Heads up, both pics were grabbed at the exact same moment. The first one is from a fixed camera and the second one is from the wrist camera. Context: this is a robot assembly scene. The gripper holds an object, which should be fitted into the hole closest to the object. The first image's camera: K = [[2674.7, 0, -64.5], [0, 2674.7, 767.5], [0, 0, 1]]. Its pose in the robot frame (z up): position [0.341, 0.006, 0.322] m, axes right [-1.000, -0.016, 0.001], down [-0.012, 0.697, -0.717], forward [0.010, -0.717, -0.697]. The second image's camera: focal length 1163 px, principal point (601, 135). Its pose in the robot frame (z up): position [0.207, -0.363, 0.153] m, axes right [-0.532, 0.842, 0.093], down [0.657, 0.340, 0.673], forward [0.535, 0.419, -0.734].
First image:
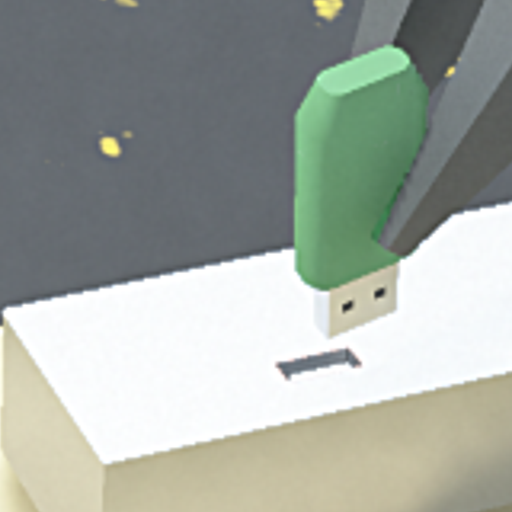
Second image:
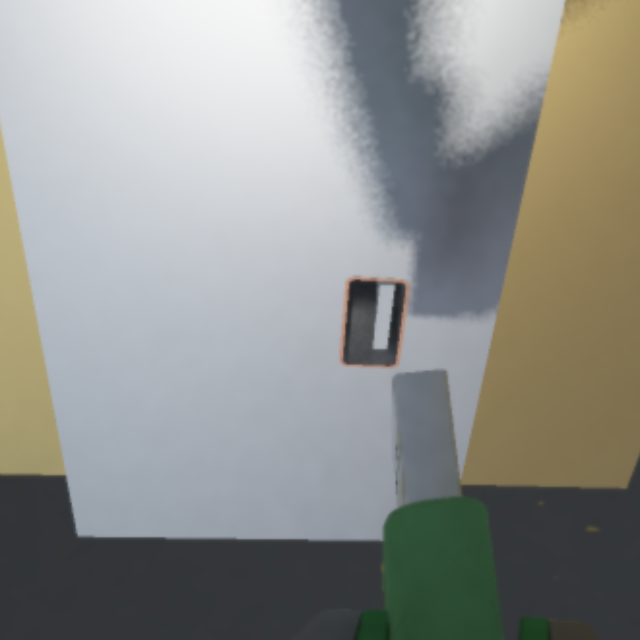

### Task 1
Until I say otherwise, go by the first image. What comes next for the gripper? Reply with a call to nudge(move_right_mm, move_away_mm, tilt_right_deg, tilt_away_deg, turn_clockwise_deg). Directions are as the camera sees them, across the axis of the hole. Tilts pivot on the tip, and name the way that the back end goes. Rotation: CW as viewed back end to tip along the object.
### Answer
nudge(-4.5, 2.1, 4, 11, 4)
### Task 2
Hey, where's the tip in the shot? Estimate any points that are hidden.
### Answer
(355, 318)
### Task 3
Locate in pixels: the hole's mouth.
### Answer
(318, 364)
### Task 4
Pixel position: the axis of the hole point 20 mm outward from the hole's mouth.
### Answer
(332, 252)
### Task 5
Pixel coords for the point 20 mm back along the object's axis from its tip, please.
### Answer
(358, 217)
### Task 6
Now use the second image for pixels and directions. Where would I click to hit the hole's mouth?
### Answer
(373, 324)
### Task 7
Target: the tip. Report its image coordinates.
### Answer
(417, 401)
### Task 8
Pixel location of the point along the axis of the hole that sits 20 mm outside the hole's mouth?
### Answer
(361, 518)
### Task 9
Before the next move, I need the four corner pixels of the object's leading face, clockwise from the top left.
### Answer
(392, 372), (446, 367), (440, 427), (390, 433)
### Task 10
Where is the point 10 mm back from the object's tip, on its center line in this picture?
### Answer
(429, 514)
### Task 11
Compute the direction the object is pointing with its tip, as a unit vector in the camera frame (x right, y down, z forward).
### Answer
[-0.19, -0.79, 0.59]
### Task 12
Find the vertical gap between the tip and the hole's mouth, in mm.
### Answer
10
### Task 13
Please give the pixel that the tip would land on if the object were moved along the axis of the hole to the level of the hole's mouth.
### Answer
(420, 307)
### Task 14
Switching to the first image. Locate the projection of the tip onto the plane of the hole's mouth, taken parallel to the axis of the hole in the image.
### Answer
(347, 375)
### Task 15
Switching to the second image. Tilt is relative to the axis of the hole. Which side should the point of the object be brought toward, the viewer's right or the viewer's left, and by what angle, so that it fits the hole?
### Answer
The viewer's right, 7.1°
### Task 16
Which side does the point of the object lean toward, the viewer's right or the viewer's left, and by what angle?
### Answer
The viewer's left, 7.1°
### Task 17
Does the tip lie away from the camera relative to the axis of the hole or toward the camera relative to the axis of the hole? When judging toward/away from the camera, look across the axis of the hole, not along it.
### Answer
toward
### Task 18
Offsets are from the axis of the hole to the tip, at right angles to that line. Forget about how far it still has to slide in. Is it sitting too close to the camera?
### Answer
Yes
